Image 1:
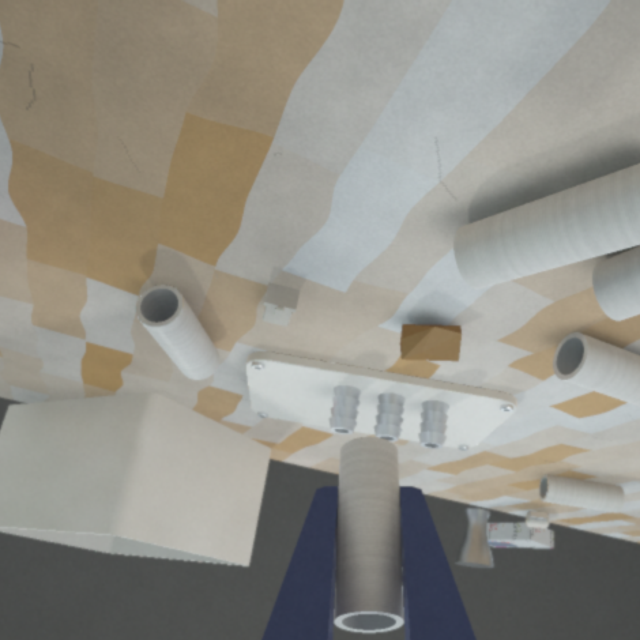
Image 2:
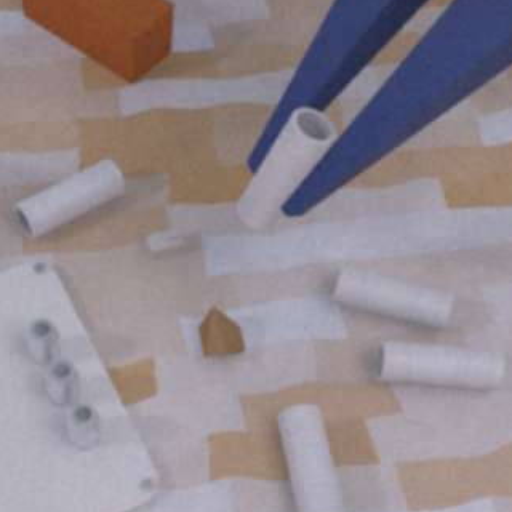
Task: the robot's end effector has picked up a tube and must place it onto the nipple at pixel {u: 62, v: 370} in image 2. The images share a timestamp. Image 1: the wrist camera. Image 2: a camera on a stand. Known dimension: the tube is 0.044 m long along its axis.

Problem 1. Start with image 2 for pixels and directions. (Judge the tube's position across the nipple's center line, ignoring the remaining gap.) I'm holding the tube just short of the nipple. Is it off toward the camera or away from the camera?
It's off away from the camera.
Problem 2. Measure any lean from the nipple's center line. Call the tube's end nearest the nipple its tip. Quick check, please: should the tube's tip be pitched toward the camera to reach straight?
No
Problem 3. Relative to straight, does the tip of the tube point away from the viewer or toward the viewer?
toward
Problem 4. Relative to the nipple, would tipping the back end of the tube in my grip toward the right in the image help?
No
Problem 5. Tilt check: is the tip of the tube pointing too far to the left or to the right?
left
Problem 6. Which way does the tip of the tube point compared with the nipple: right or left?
Left
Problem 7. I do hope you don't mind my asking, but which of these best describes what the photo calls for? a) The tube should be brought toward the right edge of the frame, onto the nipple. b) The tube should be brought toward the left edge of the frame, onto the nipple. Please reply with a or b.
b
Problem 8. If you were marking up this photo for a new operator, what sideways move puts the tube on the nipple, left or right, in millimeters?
Left, 65.7 mm
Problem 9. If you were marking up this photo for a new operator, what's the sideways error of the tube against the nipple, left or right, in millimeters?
Right, 65.7 mm
